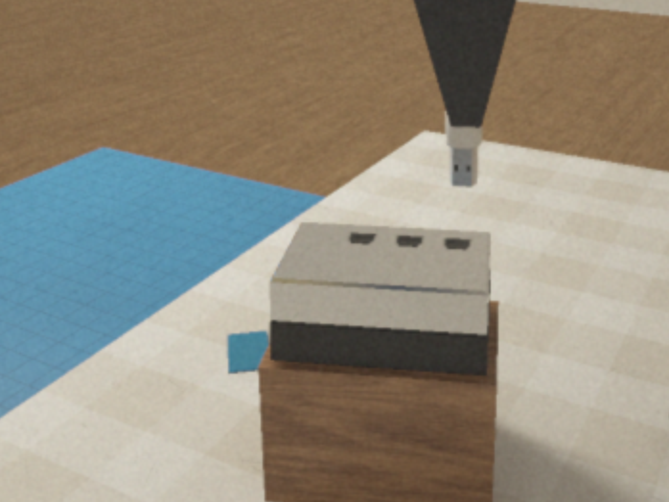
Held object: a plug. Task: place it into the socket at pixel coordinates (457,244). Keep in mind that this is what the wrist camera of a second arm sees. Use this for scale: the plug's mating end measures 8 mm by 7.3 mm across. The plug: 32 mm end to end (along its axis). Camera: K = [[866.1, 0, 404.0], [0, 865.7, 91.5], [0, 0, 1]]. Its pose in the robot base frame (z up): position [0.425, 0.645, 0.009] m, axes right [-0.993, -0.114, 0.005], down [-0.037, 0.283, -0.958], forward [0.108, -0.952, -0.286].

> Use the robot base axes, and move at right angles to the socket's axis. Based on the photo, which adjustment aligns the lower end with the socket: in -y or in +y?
-y
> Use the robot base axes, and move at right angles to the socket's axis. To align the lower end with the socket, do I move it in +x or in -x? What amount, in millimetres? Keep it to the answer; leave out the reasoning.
3 mm +x
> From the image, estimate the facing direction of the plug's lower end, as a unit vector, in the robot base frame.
[-0.01, 0.06, -1.00]
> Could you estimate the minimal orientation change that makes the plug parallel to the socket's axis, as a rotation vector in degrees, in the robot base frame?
[-4, -1, 0]
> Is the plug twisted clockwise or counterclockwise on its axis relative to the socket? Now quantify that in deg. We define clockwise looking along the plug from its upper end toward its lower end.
Can't tell exactly from this view: somewhere between 8 degrees clockwise and 25 degrees counterclockwise. A closer look or another angle would help.
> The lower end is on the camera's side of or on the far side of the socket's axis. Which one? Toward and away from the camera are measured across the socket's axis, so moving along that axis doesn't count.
Camera's side
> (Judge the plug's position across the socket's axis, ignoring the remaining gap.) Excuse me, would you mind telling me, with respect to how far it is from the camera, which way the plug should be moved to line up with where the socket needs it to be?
Farther from the camera
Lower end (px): [463, 183]
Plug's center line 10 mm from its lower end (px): [463, 150]
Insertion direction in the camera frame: [0.00, 0.96, 0.29]
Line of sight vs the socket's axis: 64 degrees
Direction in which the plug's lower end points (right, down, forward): [0.00, 0.97, 0.22]
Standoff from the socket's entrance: 36 mm
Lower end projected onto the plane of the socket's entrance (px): [460, 294]
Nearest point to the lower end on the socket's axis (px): [459, 143]
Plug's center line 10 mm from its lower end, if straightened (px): [463, 151]
